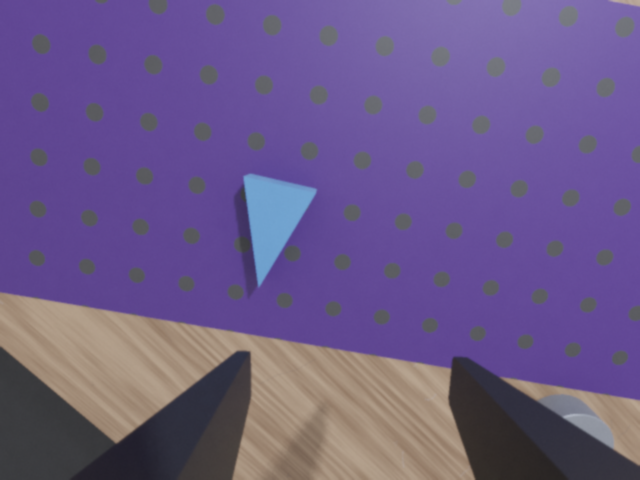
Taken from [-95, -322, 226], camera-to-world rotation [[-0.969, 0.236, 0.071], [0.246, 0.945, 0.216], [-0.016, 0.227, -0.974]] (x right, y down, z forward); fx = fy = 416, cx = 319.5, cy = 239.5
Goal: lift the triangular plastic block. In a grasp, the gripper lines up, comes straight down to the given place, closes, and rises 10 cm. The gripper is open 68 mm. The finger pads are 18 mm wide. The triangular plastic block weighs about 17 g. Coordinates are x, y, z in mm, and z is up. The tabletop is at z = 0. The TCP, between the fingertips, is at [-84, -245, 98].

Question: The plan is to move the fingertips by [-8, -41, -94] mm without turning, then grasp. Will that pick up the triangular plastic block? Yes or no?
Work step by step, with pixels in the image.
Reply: Open fingertips: [275, 208] and [401, 211]
Their height above the table: 4 mm
Way in: a finger hits the triangular plastic block at [265, 226].
Answer: No

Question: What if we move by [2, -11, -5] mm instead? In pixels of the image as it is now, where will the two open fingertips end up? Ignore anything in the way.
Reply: [240, 339] and [435, 344]

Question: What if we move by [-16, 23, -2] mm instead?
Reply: [311, 415] and [502, 421]

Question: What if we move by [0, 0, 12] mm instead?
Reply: [244, 392] and [460, 398]

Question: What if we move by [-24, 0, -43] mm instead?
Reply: [321, 308] and [476, 312]
